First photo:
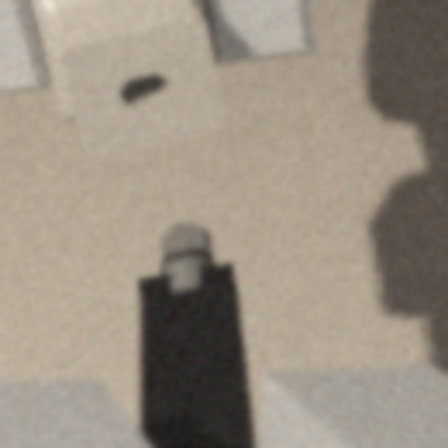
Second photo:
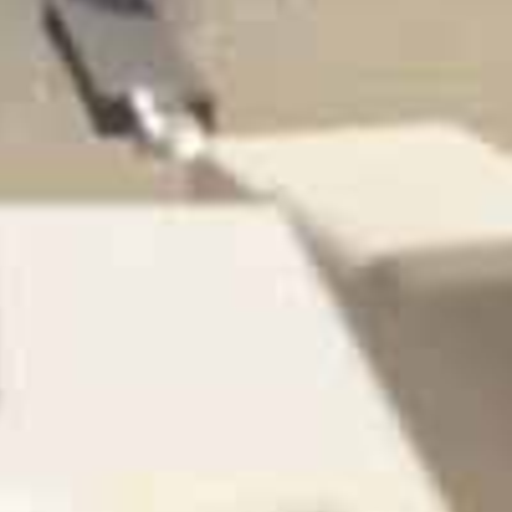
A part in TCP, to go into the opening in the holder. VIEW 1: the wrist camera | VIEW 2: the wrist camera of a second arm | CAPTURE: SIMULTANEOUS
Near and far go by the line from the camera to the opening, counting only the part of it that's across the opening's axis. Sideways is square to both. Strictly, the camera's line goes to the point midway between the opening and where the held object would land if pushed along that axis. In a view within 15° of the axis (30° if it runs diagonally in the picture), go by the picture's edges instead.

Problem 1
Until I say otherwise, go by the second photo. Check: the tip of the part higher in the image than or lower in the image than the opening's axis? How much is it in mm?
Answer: lower, 0.8 mm
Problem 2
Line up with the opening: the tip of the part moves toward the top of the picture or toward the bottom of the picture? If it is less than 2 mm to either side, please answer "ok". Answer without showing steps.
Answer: ok
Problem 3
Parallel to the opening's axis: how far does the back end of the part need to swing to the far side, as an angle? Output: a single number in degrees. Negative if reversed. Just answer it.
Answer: -3
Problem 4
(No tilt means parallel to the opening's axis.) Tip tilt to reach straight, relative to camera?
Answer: 3° away from the camera.
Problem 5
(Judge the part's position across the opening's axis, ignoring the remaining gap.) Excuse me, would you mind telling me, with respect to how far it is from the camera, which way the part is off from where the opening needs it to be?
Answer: Too far from the camera
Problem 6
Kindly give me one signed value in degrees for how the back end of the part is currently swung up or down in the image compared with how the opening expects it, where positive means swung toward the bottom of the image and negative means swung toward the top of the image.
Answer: -9°
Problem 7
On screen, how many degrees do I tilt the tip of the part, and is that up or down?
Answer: 9°, up
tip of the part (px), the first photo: (184, 230)
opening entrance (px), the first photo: (144, 90)
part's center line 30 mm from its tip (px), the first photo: (197, 435)
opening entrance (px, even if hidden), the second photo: (323, 258)
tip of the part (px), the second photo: (183, 164)
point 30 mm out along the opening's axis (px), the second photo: (146, 119)
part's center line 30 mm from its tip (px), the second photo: (108, 31)
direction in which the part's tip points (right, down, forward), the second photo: [0.08, 0.33, -0.94]
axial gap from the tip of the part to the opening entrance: 24.7 mm
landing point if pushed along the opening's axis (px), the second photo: (336, 287)
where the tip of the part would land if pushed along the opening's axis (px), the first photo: (140, 106)
